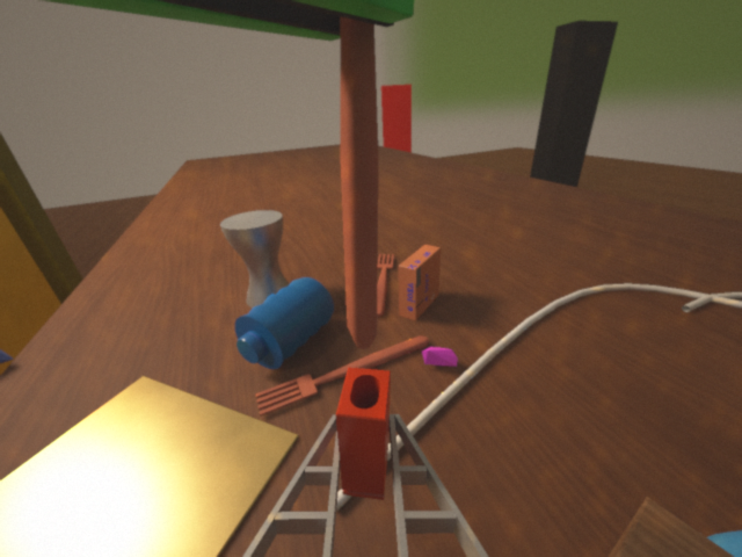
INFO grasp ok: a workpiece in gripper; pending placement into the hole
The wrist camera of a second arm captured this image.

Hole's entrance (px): (365,390)
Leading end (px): (361,341)
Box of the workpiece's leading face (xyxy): [353, 334, 370, 348]
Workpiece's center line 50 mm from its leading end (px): (358,136)
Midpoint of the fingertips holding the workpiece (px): (372,13)
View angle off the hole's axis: 42°
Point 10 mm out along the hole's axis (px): (365,365)
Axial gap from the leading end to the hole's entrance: 17.3 mm
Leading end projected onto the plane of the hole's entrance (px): (363,387)
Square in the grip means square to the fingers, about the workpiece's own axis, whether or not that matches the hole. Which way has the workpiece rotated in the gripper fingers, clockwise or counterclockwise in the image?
Clockwise
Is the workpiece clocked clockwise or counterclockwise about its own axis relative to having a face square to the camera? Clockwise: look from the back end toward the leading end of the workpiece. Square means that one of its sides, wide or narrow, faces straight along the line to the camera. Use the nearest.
Counterclockwise
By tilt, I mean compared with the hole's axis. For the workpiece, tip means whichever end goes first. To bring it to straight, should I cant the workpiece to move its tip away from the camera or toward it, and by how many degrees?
Tip away from the camera, 3°
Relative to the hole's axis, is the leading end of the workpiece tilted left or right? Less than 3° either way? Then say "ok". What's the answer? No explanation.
ok
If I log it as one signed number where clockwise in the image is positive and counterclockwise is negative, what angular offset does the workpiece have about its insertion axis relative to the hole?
-26°
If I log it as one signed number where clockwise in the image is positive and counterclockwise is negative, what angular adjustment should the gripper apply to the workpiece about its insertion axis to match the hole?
26°
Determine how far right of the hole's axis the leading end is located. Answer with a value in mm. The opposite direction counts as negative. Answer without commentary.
-0.7
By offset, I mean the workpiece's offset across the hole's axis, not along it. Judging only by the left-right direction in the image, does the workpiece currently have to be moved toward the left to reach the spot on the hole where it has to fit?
No
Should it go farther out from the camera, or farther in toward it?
Farther in toward the camera, 1.3 mm.
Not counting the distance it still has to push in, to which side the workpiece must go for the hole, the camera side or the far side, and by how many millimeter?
To the camera side, 1.3 mm.
